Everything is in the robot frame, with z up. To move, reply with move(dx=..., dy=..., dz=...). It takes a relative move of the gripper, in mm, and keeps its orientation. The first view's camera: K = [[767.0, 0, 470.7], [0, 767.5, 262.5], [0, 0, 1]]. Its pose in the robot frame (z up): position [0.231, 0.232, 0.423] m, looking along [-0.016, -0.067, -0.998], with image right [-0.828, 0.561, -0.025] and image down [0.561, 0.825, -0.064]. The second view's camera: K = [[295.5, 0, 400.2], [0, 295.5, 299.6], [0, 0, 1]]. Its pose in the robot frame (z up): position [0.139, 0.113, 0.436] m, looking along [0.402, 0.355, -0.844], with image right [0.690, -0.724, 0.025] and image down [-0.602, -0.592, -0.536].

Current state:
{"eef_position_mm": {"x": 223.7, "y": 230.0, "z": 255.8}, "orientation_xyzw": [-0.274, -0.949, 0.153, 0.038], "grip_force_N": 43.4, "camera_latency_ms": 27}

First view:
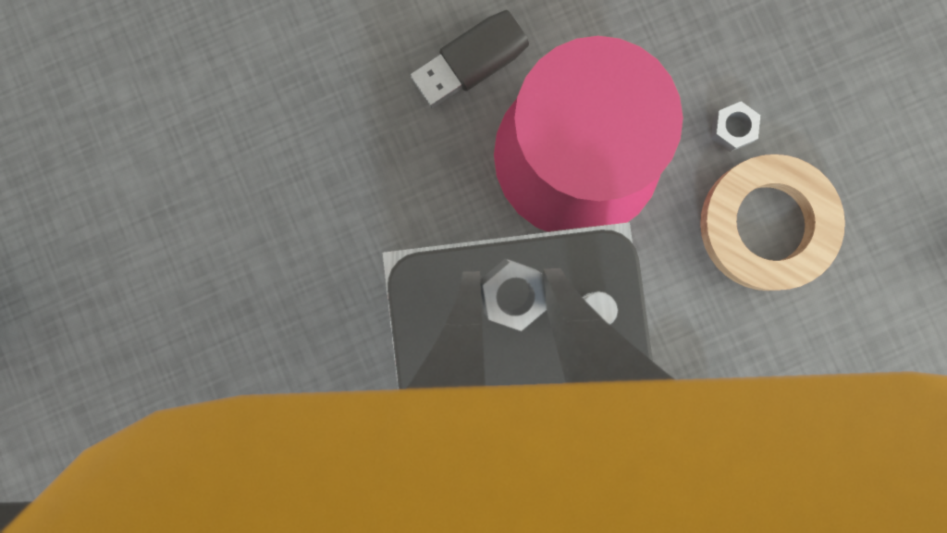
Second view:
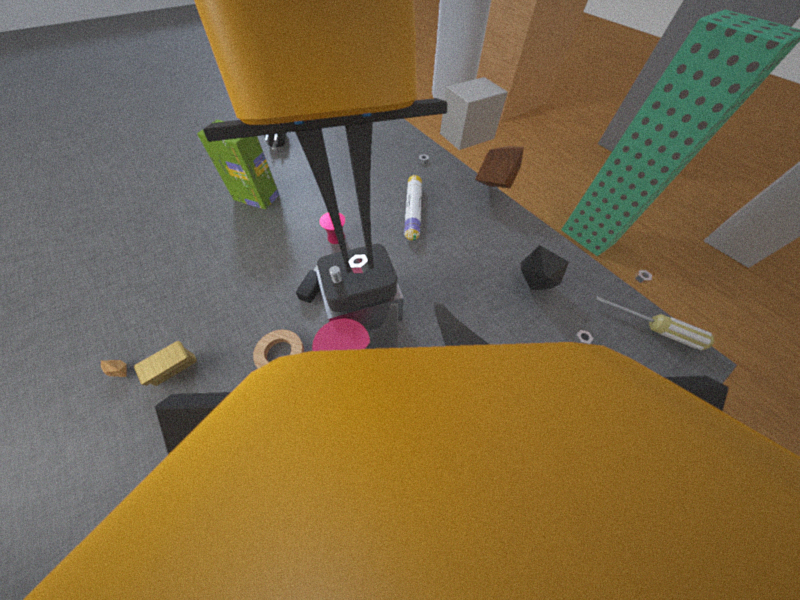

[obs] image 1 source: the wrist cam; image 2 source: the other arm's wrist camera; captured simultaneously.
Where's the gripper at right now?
{"x": 223.7, "y": 230.0, "z": 255.8}
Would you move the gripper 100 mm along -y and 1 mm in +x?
move(dx=1.0, dy=-100.0, dz=0.0)
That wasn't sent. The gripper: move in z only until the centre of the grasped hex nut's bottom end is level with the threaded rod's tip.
move(dx=0.0, dy=0.0, dz=-2.9)
